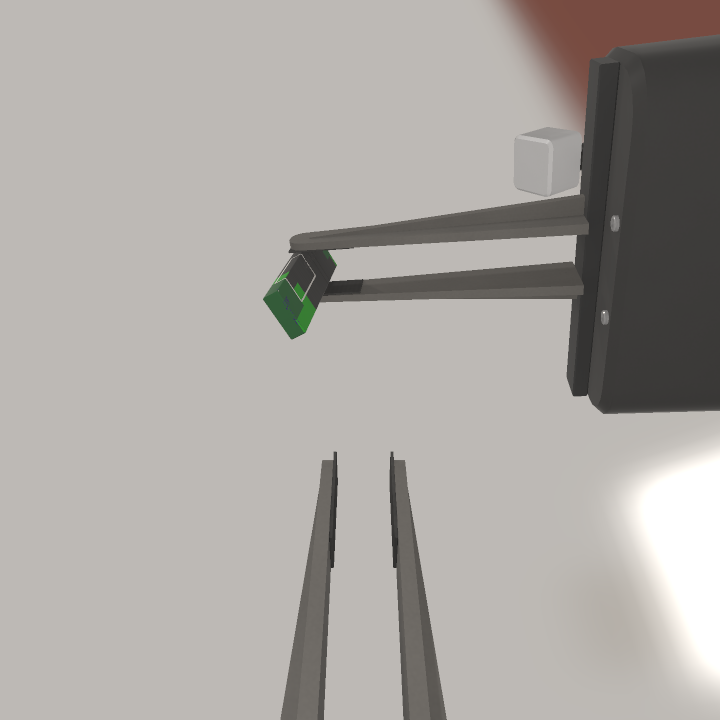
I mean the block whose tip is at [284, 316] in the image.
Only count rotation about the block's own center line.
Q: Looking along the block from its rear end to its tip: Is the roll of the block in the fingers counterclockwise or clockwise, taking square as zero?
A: Clockwise
